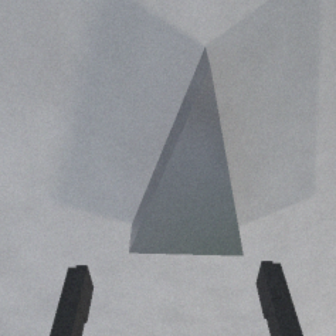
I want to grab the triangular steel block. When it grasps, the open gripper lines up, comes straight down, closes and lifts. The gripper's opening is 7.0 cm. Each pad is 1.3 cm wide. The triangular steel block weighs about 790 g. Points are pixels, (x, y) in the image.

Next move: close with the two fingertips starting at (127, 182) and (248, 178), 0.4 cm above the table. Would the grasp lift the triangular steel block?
Yes.
